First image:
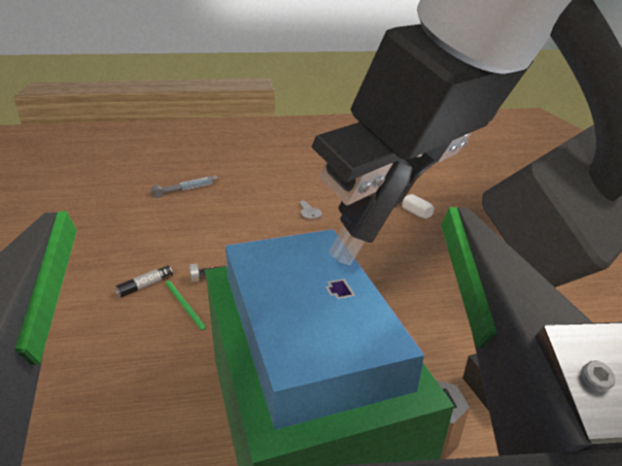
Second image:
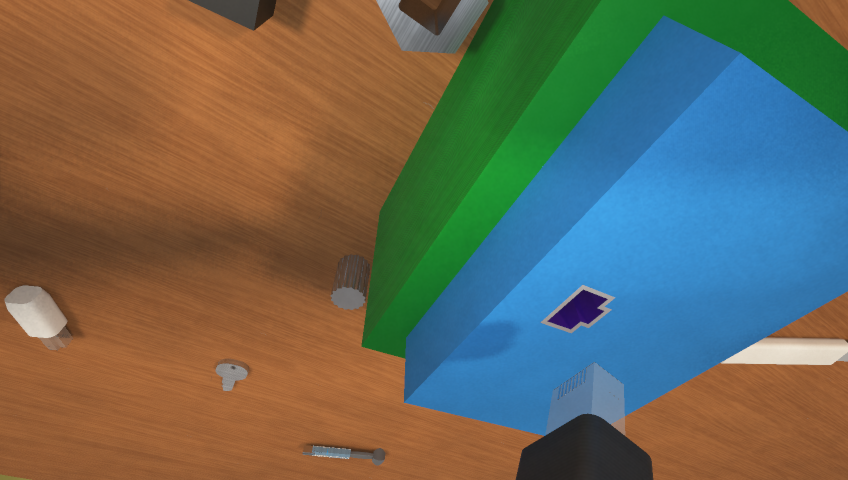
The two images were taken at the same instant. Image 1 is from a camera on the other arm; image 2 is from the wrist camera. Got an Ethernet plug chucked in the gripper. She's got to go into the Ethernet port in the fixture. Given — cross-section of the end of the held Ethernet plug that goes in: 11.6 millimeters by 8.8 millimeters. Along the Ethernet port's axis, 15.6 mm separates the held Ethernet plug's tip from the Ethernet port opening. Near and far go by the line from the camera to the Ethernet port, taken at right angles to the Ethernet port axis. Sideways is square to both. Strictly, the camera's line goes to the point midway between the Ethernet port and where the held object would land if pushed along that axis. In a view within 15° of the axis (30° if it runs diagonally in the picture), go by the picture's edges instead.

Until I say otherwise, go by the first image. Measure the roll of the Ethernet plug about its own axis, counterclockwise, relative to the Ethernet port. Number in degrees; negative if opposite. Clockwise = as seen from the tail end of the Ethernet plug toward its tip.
-1

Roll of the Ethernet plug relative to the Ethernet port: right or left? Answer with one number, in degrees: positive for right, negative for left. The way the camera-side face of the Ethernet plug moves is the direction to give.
-1

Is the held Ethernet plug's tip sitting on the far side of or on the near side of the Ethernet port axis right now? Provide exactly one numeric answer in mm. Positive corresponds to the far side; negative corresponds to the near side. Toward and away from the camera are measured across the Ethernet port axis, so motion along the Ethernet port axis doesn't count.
3.6

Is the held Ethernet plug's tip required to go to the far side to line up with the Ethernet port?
no

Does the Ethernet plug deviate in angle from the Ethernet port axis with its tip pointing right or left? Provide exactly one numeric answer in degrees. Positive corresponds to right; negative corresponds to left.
-25

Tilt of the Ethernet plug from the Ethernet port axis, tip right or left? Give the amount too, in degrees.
25° left

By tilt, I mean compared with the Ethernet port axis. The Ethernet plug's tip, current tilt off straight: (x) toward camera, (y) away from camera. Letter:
x

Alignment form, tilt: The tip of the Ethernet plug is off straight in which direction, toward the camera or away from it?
The tip is off straight by 11° toward the camera.
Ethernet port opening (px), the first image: [341, 288]
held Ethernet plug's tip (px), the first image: [340, 257]
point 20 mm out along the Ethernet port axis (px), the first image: [343, 254]
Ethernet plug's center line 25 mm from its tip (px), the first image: [366, 212]
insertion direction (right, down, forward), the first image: [-0.02, 0.86, 0.52]
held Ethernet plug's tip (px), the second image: [586, 386]
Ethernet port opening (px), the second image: [576, 310]
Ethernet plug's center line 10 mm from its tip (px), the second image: [583, 429]
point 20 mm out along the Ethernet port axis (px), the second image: [609, 399]
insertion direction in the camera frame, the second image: [-0.01, -0.65, 0.76]
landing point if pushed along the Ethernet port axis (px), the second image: [564, 320]
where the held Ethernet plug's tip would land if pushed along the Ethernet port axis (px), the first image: [338, 283]
